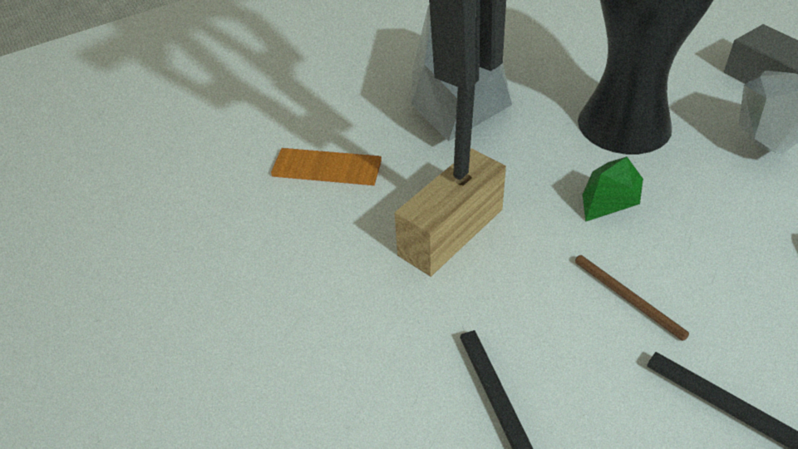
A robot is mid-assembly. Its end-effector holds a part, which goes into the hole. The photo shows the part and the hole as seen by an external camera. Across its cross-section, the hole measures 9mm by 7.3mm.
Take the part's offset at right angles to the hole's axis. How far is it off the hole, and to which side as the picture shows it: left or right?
1.2 mm to the left
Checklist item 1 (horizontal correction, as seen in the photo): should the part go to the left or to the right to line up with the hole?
Right
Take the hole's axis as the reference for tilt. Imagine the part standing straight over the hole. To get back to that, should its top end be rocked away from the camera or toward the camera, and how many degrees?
Away from the camera, 3 degrees.
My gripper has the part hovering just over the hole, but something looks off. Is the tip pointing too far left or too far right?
Too far left.
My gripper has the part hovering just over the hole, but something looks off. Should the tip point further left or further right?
Further right.
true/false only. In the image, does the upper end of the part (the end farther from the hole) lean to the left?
false
